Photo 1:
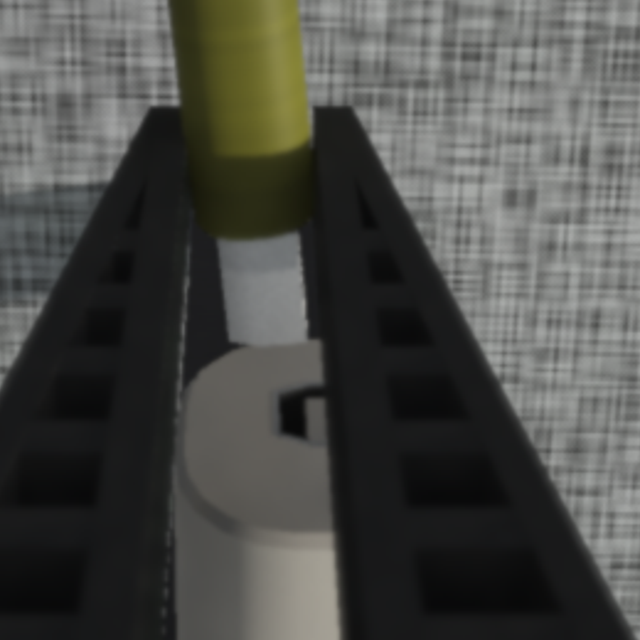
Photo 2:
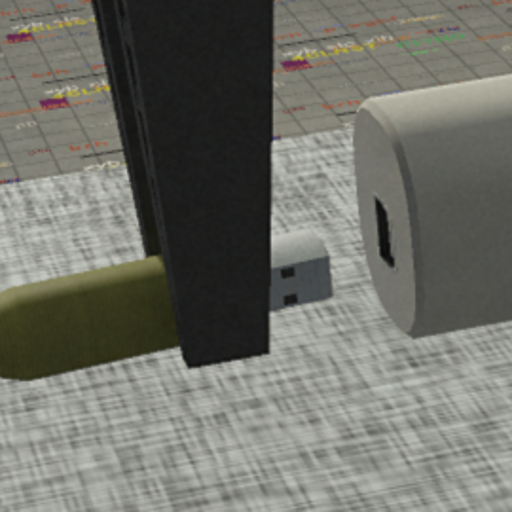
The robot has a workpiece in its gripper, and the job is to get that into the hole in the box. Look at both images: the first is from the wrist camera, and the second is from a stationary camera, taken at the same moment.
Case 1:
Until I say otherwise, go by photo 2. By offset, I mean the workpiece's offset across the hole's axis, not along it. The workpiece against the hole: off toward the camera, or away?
toward the camera
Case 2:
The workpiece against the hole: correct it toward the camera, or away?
away
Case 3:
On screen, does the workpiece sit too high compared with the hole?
No
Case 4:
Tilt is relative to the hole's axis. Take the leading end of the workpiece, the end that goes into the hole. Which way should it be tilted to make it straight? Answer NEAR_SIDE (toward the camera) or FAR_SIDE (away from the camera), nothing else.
NEAR_SIDE
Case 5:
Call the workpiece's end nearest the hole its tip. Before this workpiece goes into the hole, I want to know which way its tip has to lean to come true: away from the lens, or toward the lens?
Toward the lens
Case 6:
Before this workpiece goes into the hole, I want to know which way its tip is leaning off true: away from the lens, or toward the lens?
Away from the lens
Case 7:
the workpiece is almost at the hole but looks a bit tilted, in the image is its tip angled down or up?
its tip is angled up.
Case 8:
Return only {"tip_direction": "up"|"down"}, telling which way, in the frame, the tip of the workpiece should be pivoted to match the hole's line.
{"tip_direction": "down"}
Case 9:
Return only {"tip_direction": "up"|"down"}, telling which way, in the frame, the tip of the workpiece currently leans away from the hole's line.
{"tip_direction": "up"}
